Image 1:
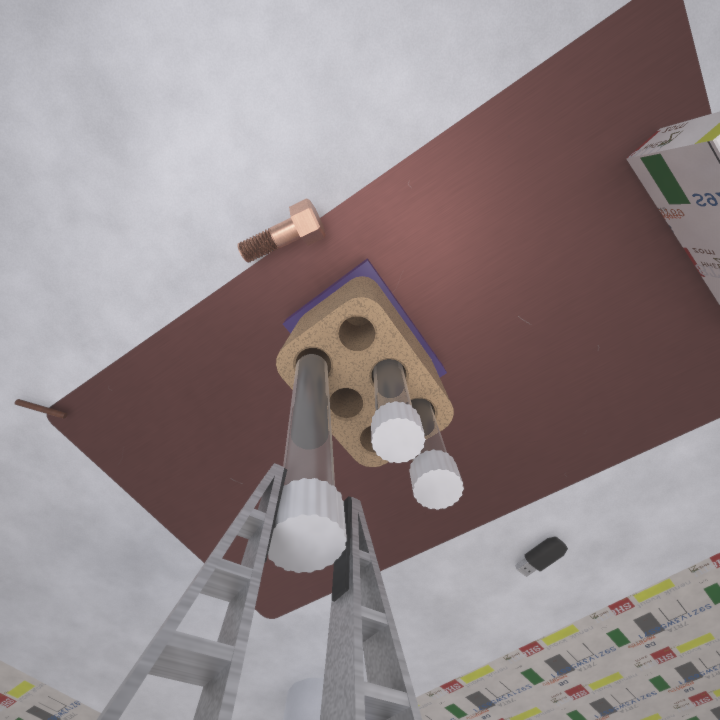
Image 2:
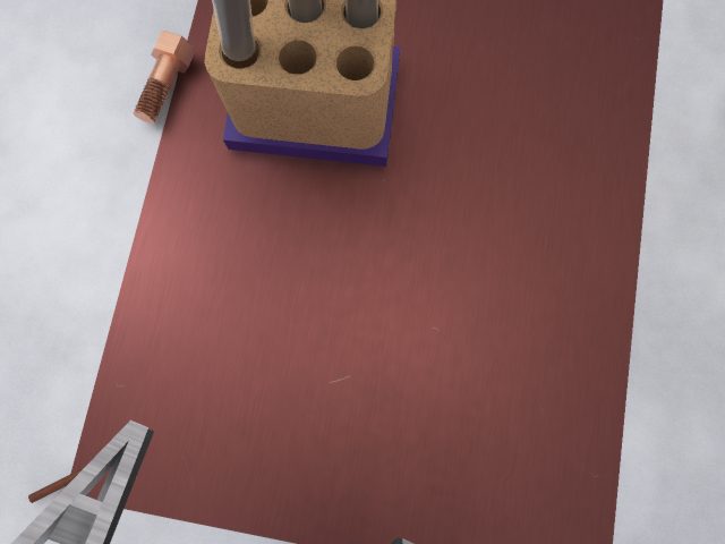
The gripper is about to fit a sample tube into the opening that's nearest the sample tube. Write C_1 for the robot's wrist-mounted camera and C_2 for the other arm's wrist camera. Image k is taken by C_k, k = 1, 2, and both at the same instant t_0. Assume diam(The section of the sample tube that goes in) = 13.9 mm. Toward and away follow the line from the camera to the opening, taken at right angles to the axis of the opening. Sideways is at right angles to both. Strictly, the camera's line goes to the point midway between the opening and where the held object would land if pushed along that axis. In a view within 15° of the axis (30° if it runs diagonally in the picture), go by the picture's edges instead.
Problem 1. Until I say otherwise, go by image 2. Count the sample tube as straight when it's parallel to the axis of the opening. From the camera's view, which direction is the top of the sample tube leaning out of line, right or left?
Right
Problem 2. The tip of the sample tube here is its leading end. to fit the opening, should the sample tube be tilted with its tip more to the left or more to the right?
right
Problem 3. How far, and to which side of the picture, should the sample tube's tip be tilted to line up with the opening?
7° to the right
